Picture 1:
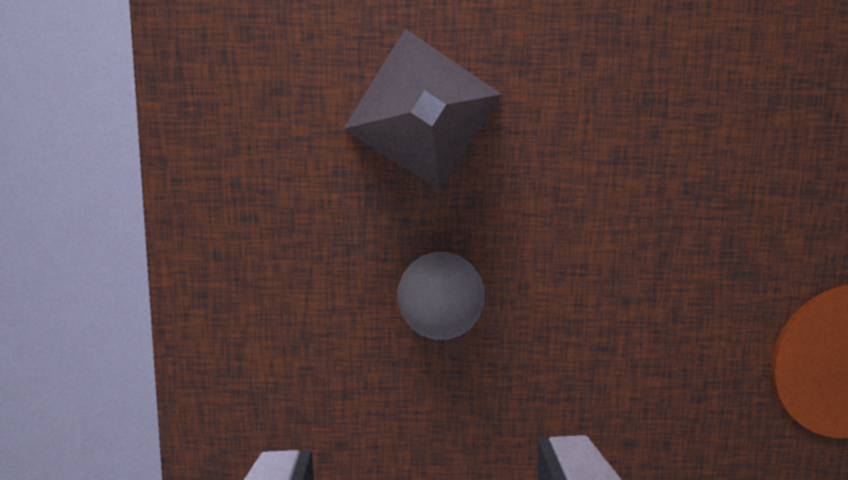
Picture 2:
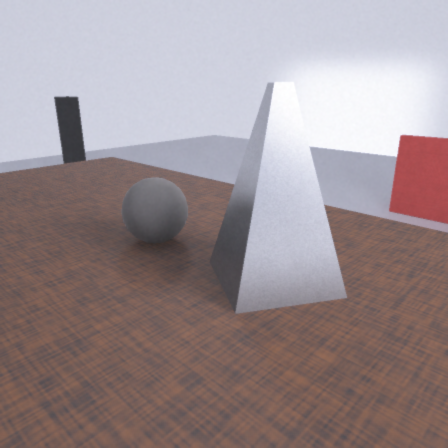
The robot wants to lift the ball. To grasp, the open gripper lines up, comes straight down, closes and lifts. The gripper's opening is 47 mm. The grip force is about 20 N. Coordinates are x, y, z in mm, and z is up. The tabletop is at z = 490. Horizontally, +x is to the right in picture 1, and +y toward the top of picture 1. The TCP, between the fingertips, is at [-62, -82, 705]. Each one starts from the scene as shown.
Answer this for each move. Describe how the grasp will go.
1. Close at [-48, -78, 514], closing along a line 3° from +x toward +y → It slips out as the fingers close.
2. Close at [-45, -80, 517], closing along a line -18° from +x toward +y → It slips out as the fingers close.
